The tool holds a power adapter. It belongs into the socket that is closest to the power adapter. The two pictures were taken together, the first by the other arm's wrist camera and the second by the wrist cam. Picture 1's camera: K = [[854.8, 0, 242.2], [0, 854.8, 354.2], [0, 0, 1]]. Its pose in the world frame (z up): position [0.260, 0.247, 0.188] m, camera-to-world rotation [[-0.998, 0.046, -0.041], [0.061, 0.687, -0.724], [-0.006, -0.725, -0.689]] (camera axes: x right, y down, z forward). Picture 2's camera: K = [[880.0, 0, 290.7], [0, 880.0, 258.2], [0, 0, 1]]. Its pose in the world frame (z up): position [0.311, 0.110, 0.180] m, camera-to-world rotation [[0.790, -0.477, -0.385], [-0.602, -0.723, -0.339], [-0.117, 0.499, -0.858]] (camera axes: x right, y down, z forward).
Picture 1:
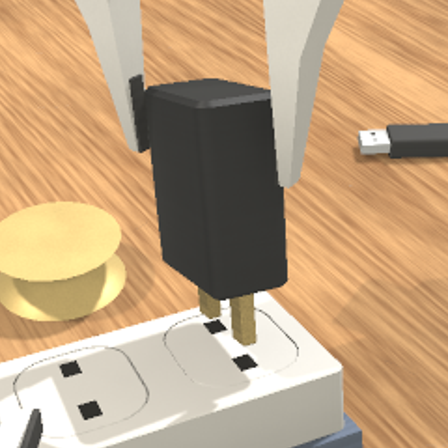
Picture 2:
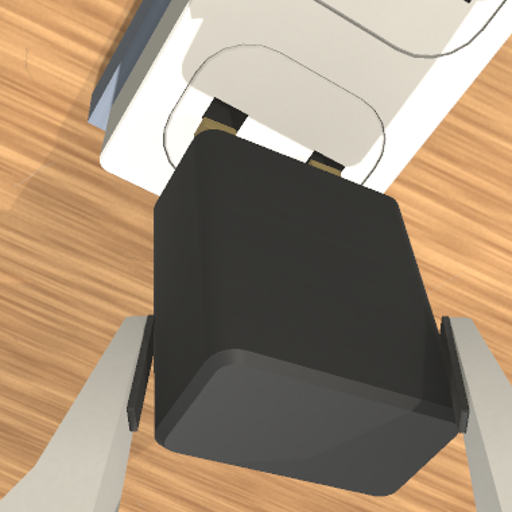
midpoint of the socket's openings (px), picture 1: (229, 343)
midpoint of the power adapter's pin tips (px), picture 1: (227, 327)
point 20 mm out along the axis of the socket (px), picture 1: (222, 280)
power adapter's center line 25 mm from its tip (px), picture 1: (219, 240)
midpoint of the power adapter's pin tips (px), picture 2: (268, 151)
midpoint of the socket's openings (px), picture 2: (275, 142)
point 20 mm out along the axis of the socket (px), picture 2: (280, 199)
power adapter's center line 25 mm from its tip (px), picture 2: (283, 242)
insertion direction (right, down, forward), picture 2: [-0.06, -0.60, 0.80]
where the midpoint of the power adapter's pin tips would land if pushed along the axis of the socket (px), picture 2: (267, 133)
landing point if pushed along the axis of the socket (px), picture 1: (229, 348)

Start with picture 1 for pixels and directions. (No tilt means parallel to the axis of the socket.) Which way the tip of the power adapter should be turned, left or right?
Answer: It should be turned to the right.

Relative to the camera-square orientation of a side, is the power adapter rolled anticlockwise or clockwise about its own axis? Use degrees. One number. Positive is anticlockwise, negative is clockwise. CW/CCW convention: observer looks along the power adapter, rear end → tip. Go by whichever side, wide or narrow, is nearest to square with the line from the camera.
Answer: 23

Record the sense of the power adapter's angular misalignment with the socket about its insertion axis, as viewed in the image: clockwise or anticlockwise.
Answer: anticlockwise

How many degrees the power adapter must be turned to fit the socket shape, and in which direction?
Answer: 3° clockwise

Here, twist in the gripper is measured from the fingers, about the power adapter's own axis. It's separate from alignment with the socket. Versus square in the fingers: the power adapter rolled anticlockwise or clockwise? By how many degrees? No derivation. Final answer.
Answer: 30° clockwise

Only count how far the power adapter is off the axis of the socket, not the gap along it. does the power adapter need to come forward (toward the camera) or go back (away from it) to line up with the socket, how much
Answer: back, 3 mm

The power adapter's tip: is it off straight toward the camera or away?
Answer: Toward, by 7°.

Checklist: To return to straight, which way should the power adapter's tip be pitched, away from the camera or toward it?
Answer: The tip should be pitched 7° away from the camera.
